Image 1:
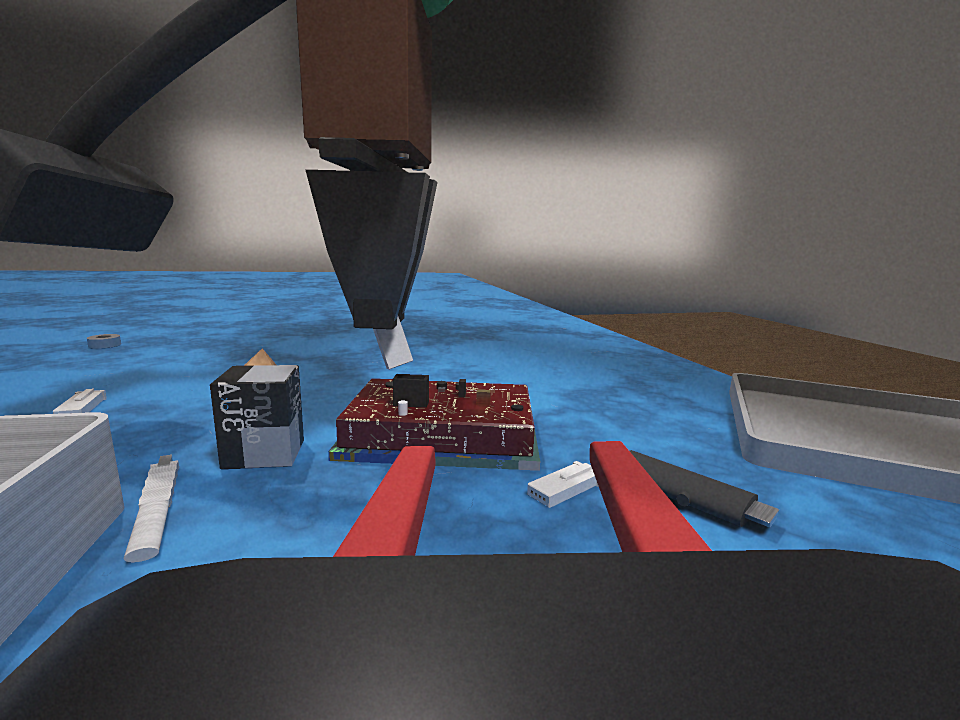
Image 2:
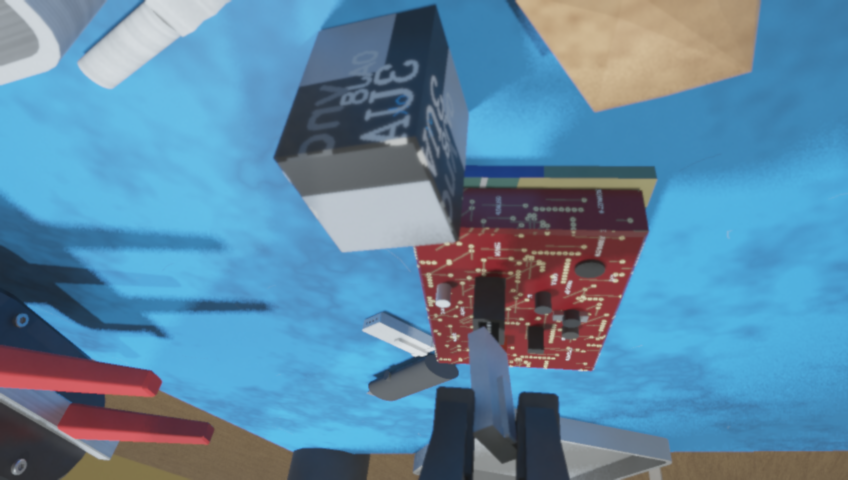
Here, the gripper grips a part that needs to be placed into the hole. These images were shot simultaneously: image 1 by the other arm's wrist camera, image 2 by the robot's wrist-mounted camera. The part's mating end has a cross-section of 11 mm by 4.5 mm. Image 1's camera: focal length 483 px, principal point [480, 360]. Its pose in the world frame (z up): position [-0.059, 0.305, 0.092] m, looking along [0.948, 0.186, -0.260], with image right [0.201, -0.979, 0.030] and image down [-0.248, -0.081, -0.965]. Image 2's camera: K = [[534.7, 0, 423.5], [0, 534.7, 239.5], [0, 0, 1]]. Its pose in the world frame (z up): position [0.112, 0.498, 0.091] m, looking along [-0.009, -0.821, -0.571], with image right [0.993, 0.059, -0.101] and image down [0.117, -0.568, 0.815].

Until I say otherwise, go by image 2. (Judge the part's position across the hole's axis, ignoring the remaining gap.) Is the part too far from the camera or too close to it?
Too close to the camera, by 4.7 mm.
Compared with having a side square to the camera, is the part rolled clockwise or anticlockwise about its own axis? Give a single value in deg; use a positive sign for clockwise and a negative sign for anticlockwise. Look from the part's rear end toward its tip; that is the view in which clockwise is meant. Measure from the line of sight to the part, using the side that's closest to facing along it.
-26.5
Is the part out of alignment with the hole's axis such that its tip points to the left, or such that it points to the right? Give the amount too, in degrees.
5.5° left
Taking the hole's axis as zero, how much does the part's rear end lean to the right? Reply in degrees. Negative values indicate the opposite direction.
5.5
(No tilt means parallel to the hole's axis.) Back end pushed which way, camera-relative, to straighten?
Away from the camera.
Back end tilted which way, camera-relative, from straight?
Toward the camera.
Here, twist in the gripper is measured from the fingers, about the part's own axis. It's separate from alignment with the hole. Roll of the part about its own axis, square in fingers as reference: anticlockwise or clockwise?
anticlockwise
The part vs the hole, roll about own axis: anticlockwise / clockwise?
anticlockwise
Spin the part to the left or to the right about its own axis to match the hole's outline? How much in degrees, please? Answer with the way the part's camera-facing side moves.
29.7° right
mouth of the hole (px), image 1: [411, 377]
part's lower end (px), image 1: [400, 365]
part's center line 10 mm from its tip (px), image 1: [392, 342]
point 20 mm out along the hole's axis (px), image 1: [410, 331]
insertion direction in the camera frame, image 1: [-0.03, 0.97, 0.26]
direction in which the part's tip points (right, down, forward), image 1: [0.30, 0.94, 0.13]
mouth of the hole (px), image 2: [488, 332]
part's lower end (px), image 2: [487, 343]
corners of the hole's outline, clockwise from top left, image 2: [478, 321], [499, 322], [498, 342], [478, 341]
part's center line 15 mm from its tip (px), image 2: [492, 392]
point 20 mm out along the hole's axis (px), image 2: [486, 409]
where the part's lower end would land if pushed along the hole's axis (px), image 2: [488, 324]
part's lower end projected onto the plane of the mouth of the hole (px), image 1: [400, 376]
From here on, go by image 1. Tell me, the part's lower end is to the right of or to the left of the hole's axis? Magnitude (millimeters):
4.6 mm left
